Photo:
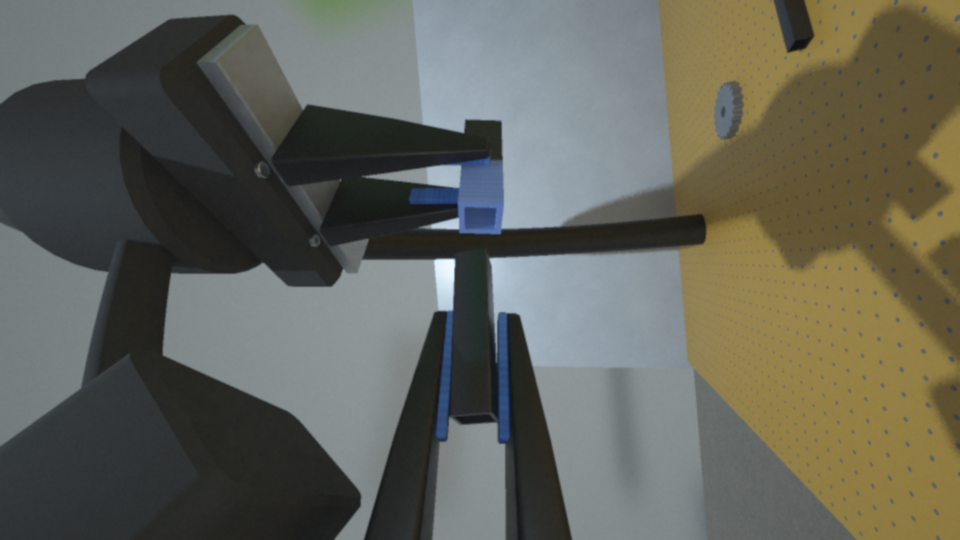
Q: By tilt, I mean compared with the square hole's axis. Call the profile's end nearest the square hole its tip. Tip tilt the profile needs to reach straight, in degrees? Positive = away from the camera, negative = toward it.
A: -2°
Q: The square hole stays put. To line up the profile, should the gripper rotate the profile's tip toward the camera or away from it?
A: Rotate the tip 2° toward the camera.
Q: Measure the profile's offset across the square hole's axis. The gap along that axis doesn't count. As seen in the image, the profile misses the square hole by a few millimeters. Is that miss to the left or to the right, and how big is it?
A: To the left, 1.7 mm
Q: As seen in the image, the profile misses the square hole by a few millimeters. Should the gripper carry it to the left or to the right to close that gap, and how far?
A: To the right, 1.7 mm
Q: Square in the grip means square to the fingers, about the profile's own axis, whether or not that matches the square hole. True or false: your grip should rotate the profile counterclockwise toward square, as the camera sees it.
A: False
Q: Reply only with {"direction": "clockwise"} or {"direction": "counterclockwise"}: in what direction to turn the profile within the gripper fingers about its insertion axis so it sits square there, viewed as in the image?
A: {"direction": "clockwise"}
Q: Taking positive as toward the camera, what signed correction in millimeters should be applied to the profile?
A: +5.5 mm
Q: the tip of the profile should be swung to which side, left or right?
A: right
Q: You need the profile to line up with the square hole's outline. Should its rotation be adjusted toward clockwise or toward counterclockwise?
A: It should be adjusted toward clockwise.
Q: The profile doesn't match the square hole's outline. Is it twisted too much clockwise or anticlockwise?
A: anticlockwise
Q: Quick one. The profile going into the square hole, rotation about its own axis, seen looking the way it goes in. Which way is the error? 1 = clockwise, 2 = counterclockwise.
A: 2
